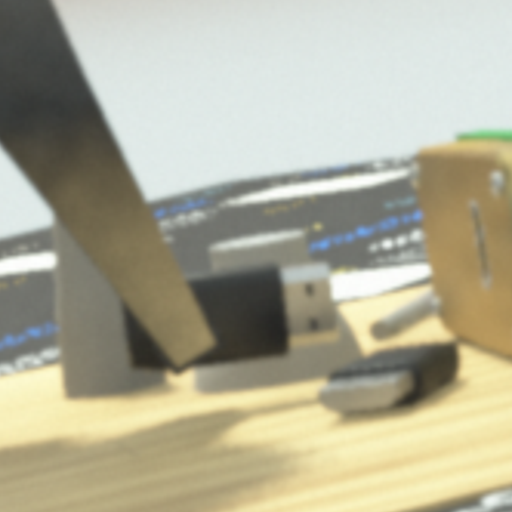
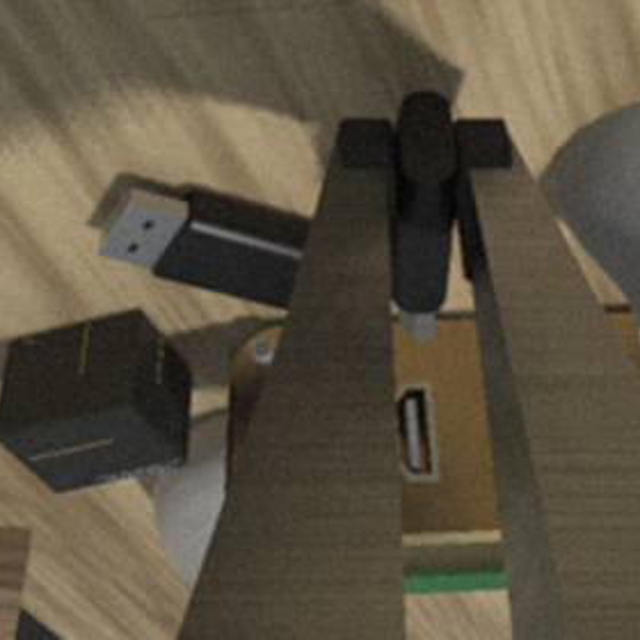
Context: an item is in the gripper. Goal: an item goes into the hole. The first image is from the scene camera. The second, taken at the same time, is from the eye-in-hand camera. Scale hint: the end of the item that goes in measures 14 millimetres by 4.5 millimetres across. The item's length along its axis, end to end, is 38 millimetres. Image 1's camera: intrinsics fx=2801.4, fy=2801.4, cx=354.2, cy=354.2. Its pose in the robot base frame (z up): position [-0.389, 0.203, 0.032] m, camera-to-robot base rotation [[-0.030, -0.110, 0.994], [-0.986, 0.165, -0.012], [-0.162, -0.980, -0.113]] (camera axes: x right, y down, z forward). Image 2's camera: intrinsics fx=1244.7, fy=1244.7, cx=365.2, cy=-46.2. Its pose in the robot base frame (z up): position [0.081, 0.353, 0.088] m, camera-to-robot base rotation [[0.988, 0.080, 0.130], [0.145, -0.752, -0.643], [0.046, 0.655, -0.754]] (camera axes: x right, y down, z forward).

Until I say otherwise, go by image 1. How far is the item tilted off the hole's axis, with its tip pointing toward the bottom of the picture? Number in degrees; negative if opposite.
3

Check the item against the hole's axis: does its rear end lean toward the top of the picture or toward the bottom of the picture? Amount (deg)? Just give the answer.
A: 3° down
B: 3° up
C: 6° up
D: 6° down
B
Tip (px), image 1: (332, 302)
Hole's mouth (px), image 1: (481, 244)
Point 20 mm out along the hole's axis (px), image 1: (374, 264)
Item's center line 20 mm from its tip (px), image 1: (223, 316)
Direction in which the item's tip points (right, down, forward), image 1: [0.98, -0.13, 0.15]
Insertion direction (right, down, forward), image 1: [0.97, -0.18, 0.16]
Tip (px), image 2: (415, 295)
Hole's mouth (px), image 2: (413, 430)
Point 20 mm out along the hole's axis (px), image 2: (416, 362)
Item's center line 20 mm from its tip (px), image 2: (421, 216)
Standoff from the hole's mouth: 29 mm
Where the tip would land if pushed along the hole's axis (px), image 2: (410, 398)
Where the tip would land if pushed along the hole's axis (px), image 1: (486, 274)
